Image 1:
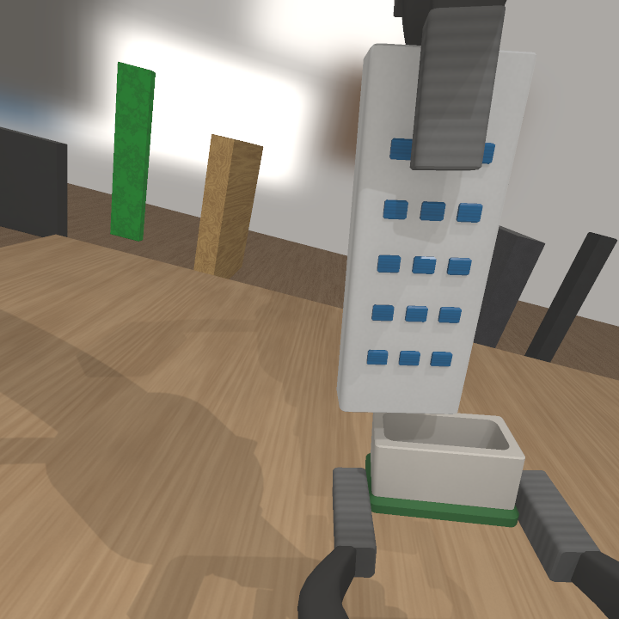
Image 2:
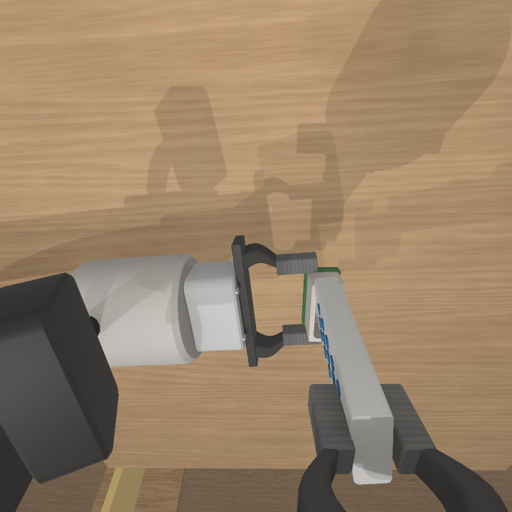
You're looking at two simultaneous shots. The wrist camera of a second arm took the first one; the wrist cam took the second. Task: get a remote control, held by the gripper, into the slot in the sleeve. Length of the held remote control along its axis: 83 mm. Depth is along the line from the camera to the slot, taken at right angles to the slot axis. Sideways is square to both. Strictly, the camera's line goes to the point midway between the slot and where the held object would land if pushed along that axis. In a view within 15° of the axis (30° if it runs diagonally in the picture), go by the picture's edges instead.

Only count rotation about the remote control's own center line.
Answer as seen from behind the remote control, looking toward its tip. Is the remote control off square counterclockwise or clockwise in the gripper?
counterclockwise

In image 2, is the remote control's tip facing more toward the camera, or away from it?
away

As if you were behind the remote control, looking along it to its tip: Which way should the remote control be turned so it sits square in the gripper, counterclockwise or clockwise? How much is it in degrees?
9° clockwise
